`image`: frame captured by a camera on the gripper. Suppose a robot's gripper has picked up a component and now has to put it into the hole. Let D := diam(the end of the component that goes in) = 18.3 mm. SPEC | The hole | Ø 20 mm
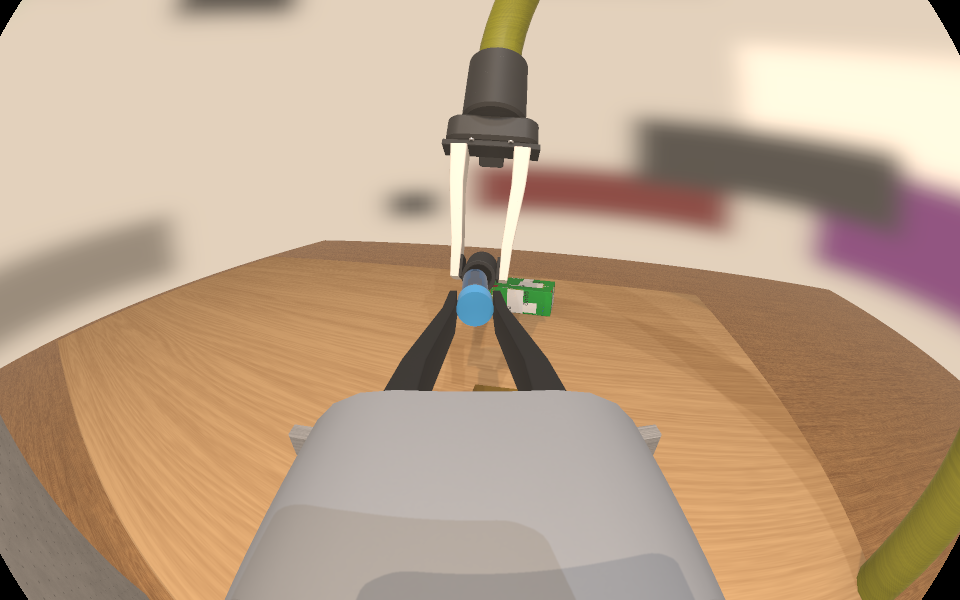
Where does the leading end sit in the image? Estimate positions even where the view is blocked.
[475, 280]

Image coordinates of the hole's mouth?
[478, 277]

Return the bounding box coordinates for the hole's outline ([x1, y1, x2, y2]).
[465, 265, 491, 289]

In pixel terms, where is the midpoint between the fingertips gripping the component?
[475, 302]

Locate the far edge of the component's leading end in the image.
[471, 290]

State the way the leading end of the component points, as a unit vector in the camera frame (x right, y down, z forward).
[0.00, -0.33, 0.94]

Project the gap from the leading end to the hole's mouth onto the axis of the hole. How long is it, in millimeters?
Hard to tell from this far: about 2 to 29 mm. A closer look would settle it.

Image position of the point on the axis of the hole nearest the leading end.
[477, 280]

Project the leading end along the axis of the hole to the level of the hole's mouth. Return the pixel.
[476, 277]

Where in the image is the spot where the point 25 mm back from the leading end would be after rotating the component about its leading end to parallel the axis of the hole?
[471, 290]

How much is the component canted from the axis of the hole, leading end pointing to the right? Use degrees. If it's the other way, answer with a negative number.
-5.5
